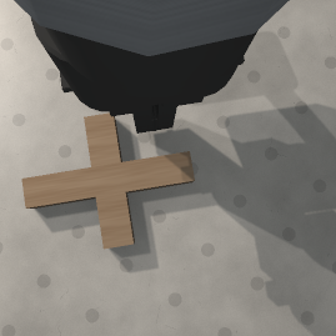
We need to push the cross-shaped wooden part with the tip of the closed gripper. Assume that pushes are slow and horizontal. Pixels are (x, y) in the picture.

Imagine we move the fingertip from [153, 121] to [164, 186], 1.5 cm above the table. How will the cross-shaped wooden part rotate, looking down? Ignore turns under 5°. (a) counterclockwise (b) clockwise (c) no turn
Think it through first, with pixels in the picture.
In the picture, it goes mostly down.
The center of mass is at [109, 180].
The push's line passes right of the center of mass.
Pushing down, right of the center of mass, turns it clockwise.
Answer: b
